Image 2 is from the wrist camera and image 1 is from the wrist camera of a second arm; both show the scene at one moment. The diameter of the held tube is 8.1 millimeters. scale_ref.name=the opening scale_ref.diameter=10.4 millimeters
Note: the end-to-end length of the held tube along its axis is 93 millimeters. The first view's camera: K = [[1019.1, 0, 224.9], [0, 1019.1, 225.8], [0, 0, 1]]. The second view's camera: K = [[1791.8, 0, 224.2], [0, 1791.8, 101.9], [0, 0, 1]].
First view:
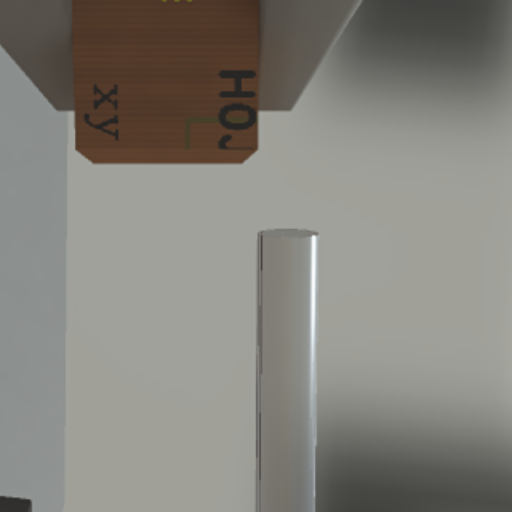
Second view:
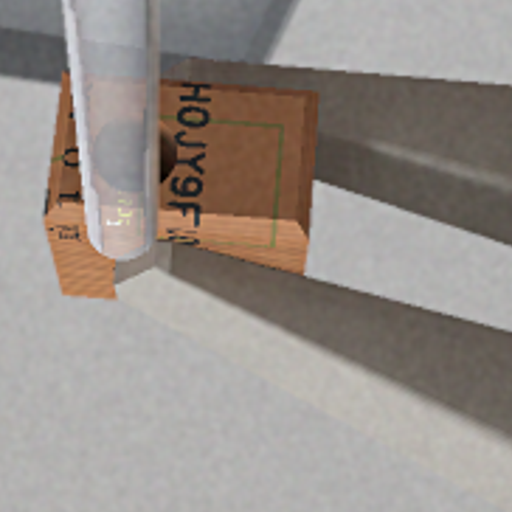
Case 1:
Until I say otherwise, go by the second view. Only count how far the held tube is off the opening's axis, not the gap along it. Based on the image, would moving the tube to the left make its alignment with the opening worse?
Yes

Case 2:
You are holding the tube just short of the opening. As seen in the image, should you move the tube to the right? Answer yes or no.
Yes

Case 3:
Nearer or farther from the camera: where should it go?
farther

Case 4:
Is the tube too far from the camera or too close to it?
Too close to the camera, by 13.4 mm.

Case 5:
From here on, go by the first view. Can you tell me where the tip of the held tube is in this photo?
(288, 233)

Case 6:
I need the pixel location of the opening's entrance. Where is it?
(184, 147)

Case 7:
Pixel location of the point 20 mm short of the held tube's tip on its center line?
(286, 380)

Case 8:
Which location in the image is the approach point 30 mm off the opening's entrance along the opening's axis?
(185, 369)

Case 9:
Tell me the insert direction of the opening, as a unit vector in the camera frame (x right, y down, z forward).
[0.00, -0.99, -0.17]

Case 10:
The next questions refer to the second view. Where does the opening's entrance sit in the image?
(134, 152)

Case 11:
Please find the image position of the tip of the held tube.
(122, 226)

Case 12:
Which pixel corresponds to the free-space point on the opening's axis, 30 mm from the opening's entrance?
(123, 46)

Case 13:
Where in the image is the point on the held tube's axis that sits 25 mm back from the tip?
(118, 141)

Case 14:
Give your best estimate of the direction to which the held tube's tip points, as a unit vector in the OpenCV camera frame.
[-0.03, 0.40, 0.91]

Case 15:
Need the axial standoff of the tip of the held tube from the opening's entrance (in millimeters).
11.2

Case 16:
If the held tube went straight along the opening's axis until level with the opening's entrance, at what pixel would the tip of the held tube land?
(127, 258)

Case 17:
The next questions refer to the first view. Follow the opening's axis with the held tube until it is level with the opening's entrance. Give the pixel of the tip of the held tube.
(288, 147)

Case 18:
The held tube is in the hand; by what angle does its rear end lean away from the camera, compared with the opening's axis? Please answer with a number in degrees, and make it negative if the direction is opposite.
-2

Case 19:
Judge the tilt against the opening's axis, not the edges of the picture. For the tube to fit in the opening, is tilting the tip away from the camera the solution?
No
